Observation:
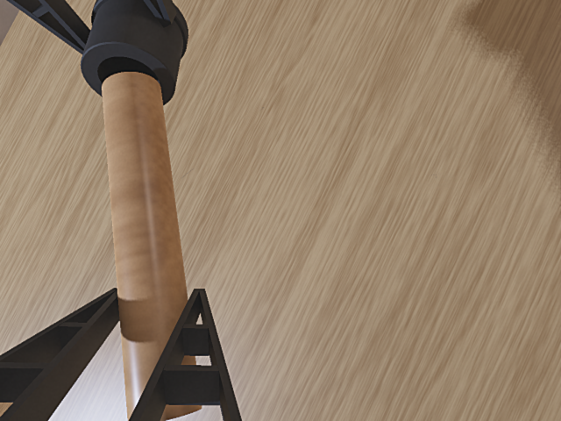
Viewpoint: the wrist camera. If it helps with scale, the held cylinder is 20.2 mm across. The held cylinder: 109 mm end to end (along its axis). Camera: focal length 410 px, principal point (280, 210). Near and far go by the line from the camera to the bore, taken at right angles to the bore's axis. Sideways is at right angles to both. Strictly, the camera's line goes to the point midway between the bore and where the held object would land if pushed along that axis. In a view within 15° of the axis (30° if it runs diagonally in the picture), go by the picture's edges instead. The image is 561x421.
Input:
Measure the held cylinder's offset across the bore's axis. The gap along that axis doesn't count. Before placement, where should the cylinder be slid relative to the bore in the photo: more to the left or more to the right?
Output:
It should be slid more to the left.
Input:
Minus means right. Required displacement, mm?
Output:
1.7 mm
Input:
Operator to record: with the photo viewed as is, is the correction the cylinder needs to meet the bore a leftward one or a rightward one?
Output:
Leftward
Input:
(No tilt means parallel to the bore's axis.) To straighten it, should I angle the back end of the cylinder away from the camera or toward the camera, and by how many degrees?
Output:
Toward the camera, 3.3 degrees
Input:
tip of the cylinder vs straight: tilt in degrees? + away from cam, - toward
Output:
-3.3°
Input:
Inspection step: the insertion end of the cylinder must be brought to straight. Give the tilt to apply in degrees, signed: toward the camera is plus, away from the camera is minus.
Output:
-3.3°
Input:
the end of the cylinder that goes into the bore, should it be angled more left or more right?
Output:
right
